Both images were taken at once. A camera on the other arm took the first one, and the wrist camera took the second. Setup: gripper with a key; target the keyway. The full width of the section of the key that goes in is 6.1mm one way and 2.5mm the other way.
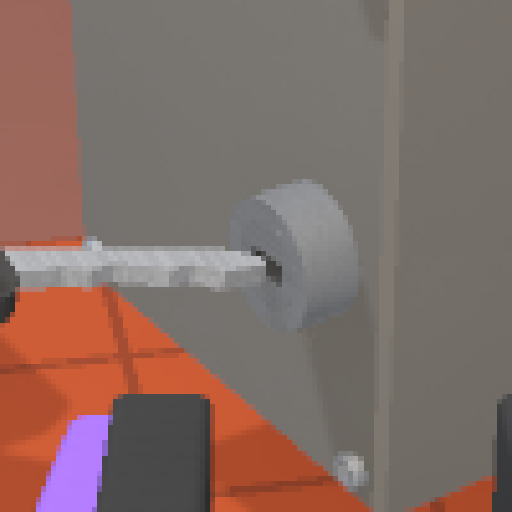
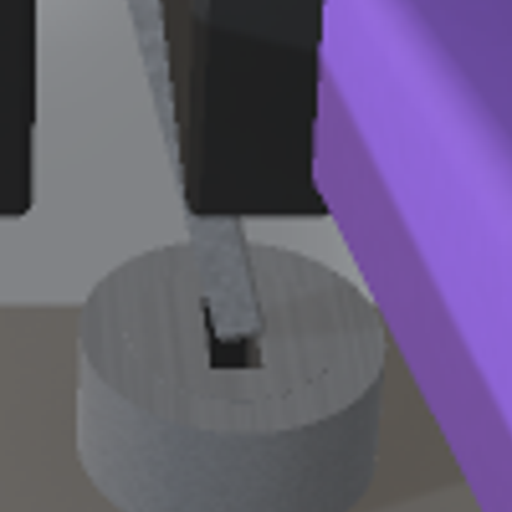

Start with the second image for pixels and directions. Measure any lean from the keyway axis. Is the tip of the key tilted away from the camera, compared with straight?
Yes
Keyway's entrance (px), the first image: [267, 265]
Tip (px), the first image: [262, 270]
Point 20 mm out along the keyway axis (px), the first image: [128, 314]
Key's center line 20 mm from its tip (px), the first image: [112, 269]
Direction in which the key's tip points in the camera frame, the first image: [0.90, -0.05, 0.43]
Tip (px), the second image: [242, 326]
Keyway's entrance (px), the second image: [231, 331]
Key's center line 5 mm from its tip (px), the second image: [227, 268]
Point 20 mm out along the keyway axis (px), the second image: [247, 33]
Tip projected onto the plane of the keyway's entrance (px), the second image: [241, 334]
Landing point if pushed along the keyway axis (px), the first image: [266, 268]
